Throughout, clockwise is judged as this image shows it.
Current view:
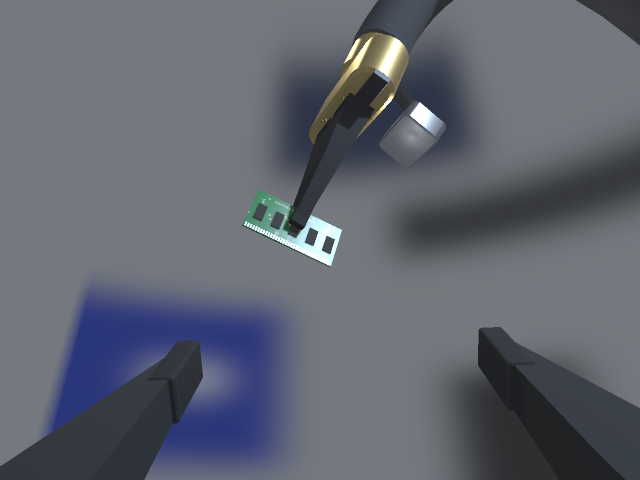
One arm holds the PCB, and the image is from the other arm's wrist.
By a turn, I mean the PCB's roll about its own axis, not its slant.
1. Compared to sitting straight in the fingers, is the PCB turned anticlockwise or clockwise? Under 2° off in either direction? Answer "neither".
anticlockwise
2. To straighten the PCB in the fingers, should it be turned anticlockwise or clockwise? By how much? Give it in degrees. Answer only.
clockwise, 4.5°
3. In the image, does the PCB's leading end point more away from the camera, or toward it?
toward
